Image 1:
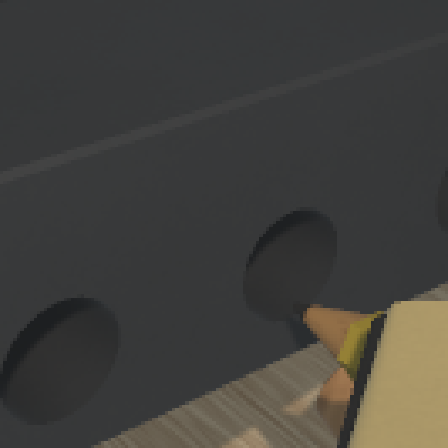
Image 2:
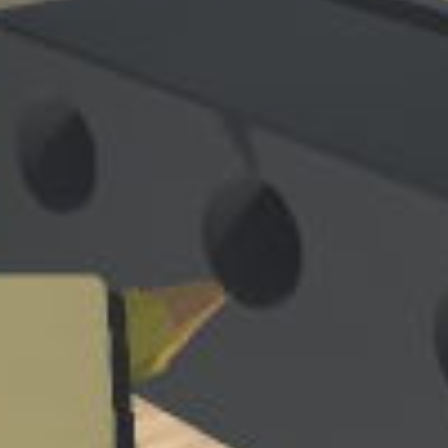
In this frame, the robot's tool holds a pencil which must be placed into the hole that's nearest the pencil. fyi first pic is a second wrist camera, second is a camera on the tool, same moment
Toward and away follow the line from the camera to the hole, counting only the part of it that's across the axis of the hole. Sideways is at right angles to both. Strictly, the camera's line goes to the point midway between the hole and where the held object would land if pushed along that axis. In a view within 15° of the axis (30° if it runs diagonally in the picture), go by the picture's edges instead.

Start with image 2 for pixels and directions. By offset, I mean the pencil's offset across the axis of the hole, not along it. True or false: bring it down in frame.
False
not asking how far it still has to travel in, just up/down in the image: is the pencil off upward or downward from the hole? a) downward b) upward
a
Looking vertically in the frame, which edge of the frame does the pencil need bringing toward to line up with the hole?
The top edge
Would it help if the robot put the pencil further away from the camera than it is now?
Yes
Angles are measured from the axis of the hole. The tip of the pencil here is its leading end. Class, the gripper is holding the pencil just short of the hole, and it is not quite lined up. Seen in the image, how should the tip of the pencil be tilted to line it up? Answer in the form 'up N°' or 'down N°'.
down 5.7°
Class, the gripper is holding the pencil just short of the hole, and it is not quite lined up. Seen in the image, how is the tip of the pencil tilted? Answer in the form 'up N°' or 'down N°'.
up 5.7°
